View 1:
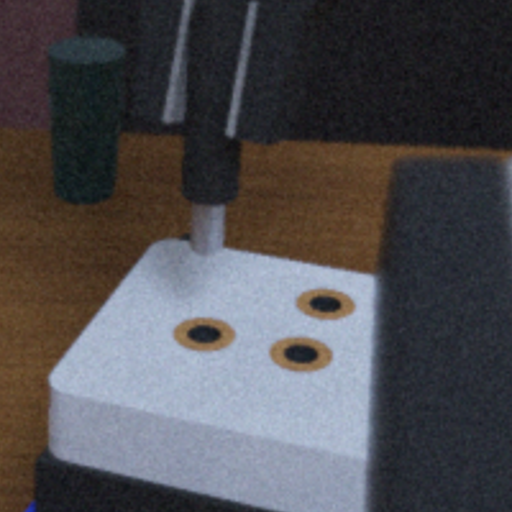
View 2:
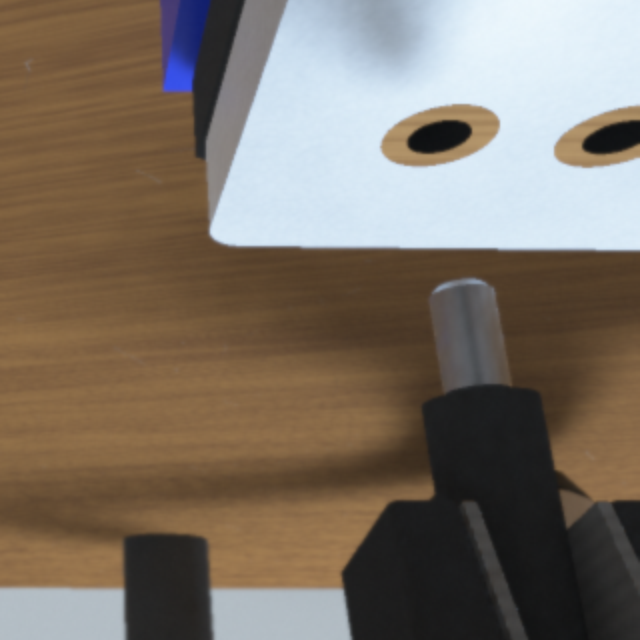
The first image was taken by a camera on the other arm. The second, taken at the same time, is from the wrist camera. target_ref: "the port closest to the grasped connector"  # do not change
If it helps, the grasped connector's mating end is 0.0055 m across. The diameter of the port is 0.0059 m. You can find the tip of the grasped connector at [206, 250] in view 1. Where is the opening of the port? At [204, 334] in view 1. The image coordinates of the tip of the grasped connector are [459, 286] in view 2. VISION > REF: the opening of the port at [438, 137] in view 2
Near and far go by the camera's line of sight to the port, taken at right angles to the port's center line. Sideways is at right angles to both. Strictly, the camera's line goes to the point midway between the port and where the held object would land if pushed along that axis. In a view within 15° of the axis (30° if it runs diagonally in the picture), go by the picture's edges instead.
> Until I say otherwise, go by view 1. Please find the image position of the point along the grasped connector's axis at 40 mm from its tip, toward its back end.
[219, 28]
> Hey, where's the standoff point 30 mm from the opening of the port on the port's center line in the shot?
[210, 171]
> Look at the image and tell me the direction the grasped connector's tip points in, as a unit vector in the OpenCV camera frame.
[-0.06, 0.95, 0.30]
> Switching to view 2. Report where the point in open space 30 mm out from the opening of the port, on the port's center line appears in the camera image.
[487, 430]
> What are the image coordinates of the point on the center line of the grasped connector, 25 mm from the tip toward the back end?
[507, 562]
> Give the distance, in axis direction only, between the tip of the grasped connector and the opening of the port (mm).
16.0 mm
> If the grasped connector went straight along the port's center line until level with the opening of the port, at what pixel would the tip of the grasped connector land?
[435, 140]
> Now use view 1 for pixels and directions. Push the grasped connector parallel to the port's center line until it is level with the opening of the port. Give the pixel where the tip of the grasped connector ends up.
[202, 336]
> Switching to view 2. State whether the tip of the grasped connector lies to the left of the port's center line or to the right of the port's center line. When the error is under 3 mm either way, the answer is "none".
none
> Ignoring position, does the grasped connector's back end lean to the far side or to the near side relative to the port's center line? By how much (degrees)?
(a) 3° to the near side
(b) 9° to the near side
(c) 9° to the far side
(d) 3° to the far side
d
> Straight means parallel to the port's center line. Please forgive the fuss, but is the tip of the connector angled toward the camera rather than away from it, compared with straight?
Yes
